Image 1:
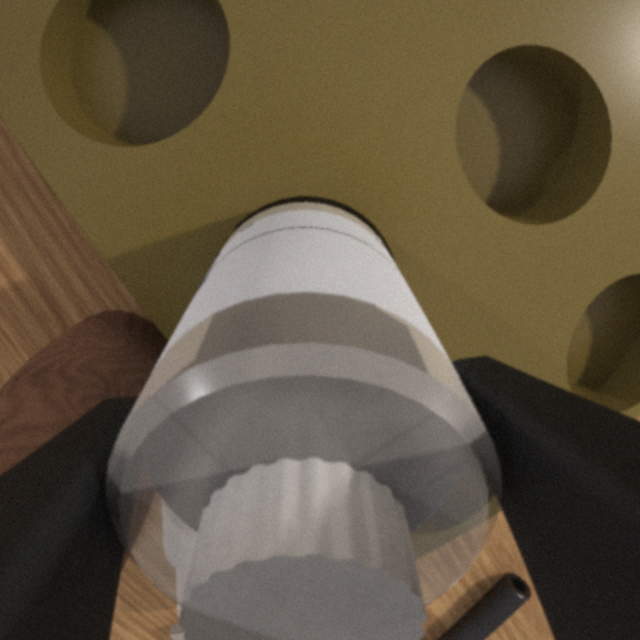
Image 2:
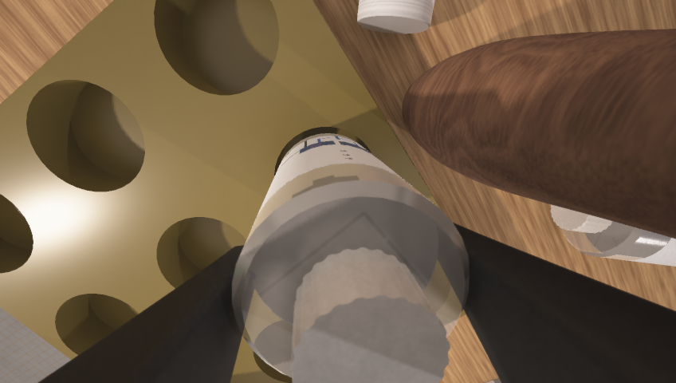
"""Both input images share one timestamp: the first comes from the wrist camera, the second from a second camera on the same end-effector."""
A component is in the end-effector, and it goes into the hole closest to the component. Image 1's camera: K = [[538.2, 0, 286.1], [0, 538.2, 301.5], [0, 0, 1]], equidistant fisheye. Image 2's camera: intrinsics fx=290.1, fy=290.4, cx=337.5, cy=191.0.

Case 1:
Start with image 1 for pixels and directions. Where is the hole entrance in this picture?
(305, 290)
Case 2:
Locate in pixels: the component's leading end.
(304, 292)
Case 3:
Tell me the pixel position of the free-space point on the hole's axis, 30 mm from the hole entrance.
(316, 339)
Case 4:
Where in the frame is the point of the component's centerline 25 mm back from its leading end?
(304, 336)
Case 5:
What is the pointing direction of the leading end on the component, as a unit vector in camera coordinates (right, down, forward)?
[0.03, -0.34, 0.94]
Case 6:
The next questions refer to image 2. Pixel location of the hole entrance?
(326, 179)
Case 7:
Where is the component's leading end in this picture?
(327, 183)
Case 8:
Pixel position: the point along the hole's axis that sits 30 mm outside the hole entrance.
(326, 204)
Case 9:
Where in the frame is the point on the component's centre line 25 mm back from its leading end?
(332, 203)
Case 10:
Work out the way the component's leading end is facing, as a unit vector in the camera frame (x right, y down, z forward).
[-0.10, -0.29, 0.95]
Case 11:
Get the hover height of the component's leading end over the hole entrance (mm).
3
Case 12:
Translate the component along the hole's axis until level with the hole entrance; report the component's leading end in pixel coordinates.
(327, 181)
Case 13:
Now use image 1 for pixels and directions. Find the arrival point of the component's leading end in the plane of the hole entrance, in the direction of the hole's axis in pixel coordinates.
(303, 287)
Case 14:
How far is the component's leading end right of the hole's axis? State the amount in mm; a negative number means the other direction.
0
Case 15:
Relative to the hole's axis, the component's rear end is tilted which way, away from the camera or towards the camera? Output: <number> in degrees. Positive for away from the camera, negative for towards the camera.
1
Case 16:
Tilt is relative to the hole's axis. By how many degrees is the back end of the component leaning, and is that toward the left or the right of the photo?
4°, toward the left.
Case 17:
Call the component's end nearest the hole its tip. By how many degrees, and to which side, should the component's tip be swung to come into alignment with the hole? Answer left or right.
4 degrees, left
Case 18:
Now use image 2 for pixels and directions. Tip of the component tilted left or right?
Left
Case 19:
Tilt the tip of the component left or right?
Right
